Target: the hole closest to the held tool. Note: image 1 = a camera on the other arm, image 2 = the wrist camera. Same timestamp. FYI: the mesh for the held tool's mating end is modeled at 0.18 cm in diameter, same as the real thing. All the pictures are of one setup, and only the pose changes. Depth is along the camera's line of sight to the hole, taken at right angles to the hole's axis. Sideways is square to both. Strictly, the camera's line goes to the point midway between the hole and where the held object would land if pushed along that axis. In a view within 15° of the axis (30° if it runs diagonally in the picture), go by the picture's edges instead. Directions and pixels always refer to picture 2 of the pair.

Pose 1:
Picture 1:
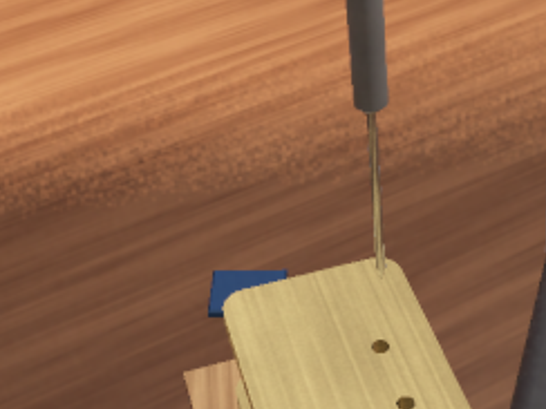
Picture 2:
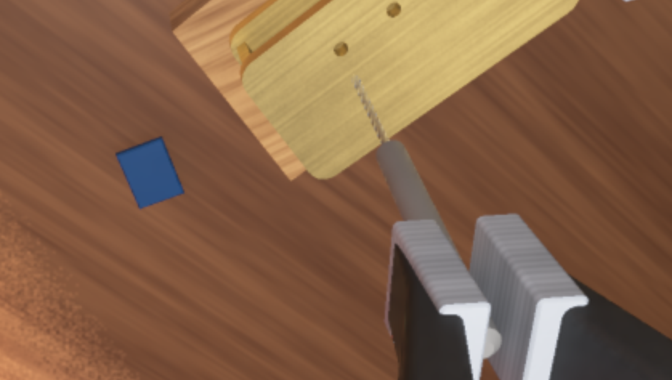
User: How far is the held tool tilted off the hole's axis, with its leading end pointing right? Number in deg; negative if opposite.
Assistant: 2
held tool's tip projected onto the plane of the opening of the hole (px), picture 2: (337,49)
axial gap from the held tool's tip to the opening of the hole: 19.6 mm

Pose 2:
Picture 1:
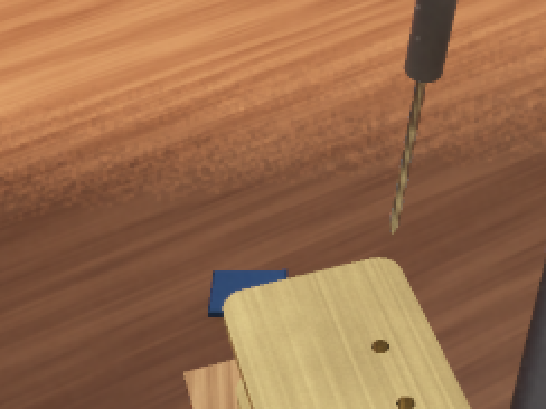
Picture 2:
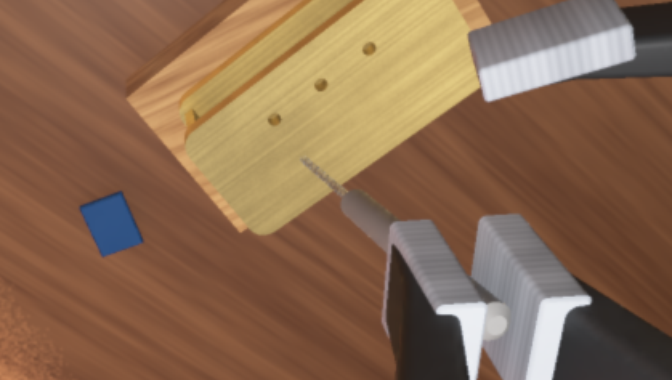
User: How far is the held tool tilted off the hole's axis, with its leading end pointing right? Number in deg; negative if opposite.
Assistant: -9
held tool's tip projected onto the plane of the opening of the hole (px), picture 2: (280,108)
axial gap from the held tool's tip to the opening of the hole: 34.5 mm

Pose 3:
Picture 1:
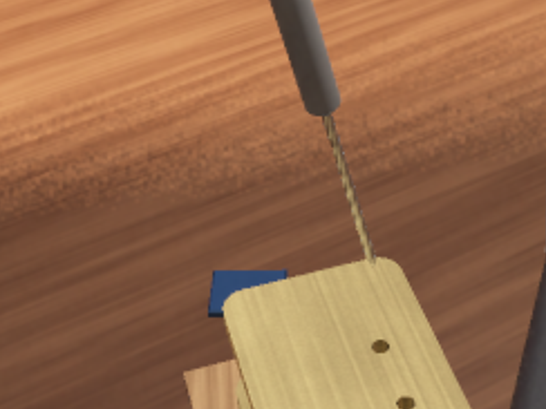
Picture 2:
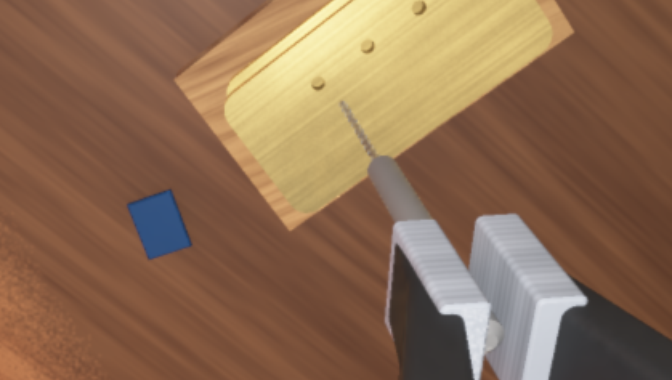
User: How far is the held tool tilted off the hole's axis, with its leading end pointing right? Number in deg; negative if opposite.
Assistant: -7
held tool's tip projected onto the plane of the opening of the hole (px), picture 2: (331,82)
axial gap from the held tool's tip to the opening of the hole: 26.9 mm

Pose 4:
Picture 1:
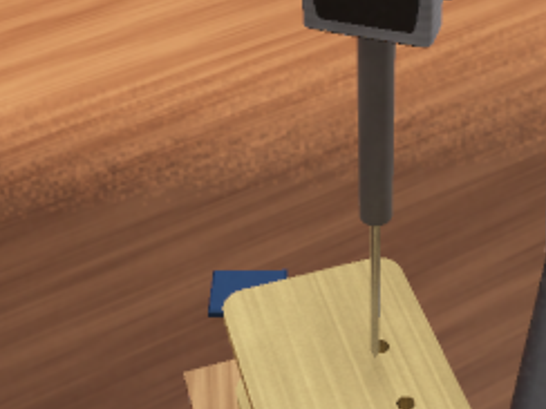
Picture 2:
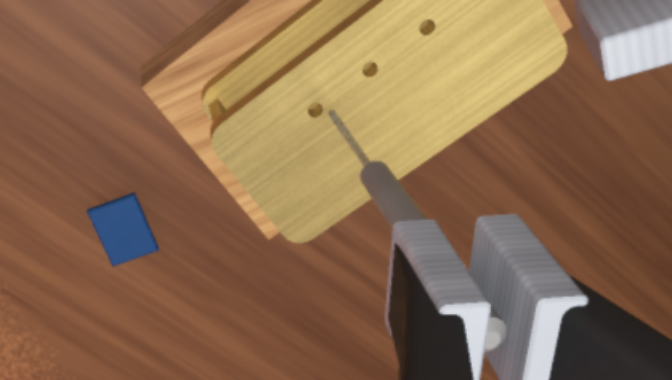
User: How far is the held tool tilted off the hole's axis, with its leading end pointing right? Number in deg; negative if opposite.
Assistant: -2
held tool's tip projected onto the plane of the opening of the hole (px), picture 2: (329,109)
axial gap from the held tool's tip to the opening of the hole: 0.2 mm

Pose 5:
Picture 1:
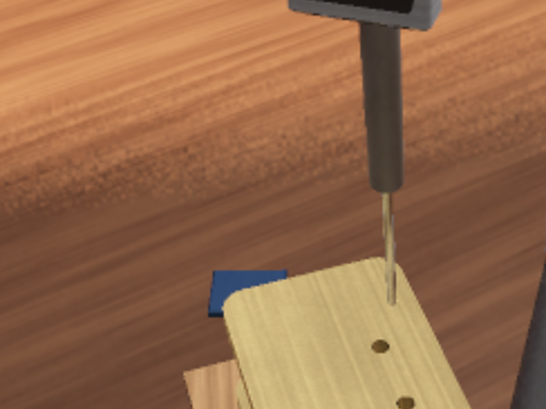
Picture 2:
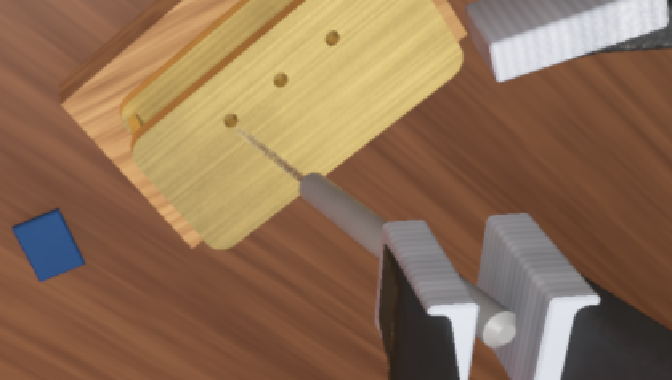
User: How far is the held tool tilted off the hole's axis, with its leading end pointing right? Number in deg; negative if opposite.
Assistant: -10
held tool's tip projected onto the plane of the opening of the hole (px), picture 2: (226,112)
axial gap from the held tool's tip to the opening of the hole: 11.2 mm

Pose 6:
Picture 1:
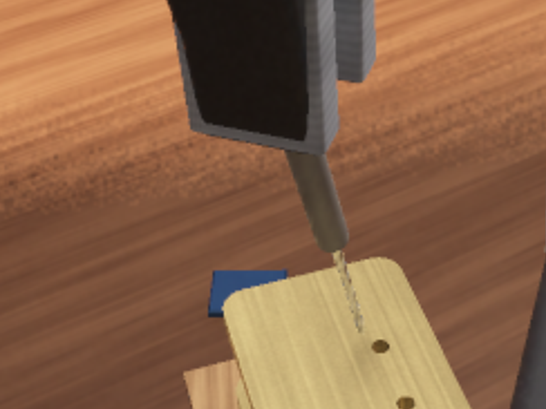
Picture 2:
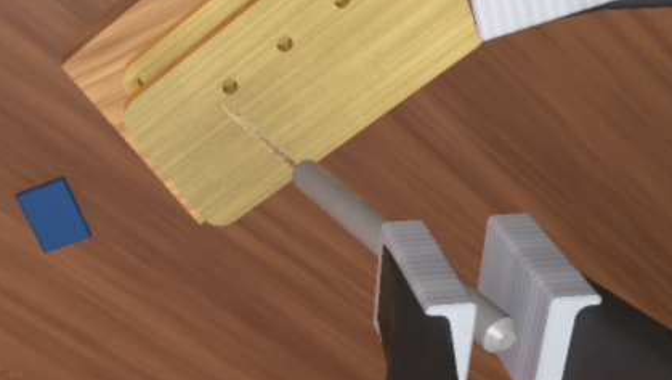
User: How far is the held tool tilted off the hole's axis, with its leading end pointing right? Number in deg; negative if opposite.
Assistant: -17
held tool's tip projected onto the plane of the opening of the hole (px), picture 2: (223,104)
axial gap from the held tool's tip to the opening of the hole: 0.5 mm
